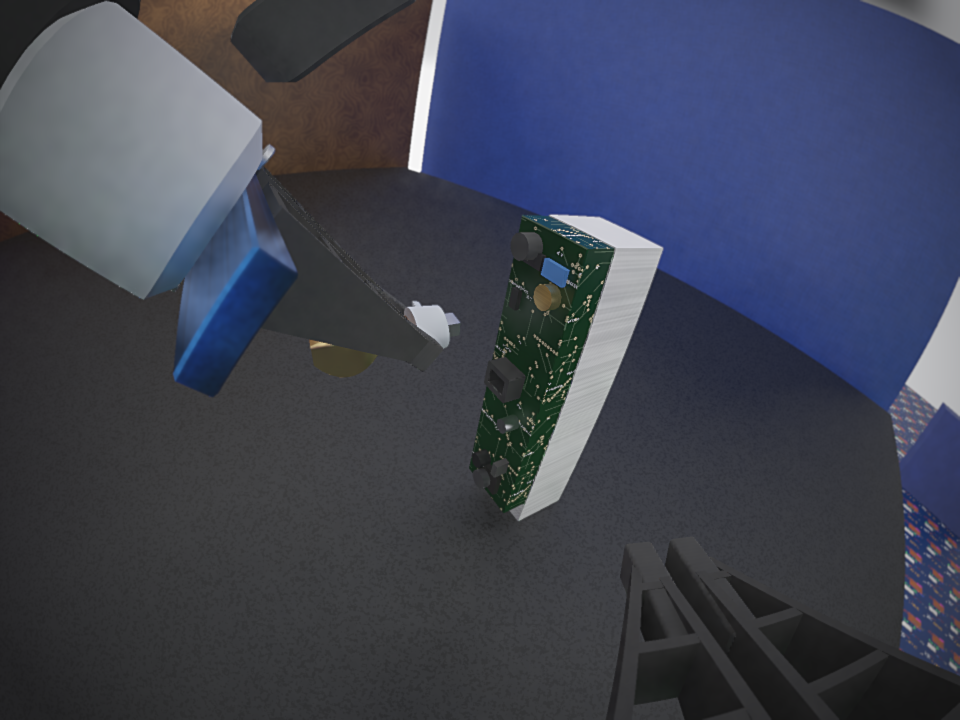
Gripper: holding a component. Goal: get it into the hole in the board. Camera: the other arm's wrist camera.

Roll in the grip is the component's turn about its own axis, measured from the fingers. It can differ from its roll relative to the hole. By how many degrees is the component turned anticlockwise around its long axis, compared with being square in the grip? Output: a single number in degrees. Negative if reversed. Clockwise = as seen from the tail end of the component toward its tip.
1
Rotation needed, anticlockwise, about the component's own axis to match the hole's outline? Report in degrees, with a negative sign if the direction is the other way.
-1
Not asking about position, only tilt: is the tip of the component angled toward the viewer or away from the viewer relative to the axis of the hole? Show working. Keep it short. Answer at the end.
If it were straight, the component would be seen about 61° from end-on
It's seen about 70° from end-on
Its tail end leans 70 - 61 = 9° away from the viewer, so its tip points toward the viewer
So: toward
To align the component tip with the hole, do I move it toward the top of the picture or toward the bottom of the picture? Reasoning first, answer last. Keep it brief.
Tip at (456, 323), hole at (496, 381)
Gap along the axis ≈ 4.6 mm
Pushed straight in, it lands at (468, 321)
Its miss has a component of 65.0 px toward the top of the picture
Scale that way ≈ 3.17 px/mm
Offset = 65.0 / 3.17 = 20.5 mm
So: down
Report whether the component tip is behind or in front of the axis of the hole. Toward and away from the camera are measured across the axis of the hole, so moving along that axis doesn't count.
behind
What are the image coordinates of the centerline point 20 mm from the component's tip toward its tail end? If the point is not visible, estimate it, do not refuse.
(395, 334)
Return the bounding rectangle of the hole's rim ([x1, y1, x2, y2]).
[488, 369, 504, 394]
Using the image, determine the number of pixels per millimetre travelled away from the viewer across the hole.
1.8
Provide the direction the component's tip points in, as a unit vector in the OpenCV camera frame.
[0.90, -0.19, 0.39]
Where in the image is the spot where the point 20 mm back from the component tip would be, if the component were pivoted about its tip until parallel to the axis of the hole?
(398, 334)
